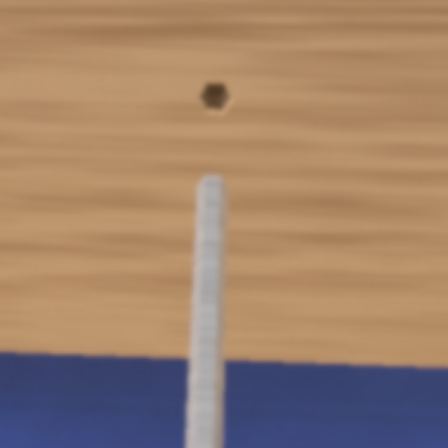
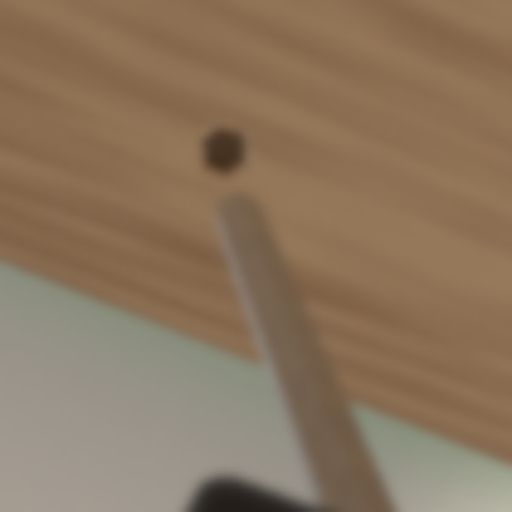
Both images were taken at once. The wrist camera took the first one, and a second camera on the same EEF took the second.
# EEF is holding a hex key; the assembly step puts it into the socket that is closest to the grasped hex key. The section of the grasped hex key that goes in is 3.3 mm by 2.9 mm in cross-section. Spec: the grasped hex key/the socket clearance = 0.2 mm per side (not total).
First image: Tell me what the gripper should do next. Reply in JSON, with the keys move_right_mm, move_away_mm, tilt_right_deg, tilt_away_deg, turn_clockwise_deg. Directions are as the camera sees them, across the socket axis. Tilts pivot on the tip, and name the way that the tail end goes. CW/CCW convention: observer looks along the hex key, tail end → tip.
{"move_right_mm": 0.0, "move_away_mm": 0.1, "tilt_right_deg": 0, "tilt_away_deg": -3, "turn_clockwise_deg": 0}

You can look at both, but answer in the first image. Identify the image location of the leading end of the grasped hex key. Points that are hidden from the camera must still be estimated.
(212, 186)

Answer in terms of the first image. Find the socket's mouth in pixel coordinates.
(215, 98)

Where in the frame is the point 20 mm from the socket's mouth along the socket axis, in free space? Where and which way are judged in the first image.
(212, 200)

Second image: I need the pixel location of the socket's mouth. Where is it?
(223, 150)

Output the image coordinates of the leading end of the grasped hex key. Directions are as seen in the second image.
(238, 214)

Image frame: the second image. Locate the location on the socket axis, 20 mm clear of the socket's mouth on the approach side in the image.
(240, 222)

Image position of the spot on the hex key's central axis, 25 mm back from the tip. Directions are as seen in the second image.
(275, 309)

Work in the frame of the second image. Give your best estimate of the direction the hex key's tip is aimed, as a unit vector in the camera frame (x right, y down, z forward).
[-0.16, -0.28, 0.95]

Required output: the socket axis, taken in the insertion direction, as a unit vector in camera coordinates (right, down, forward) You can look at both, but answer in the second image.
[-0.14, -0.33, 0.93]

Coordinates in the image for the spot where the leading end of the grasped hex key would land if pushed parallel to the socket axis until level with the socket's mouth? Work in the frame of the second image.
(223, 151)

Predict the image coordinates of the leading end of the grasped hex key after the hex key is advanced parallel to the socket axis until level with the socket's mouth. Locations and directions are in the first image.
(215, 97)

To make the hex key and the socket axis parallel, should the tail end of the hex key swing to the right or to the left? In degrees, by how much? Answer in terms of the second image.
1.3 degrees left
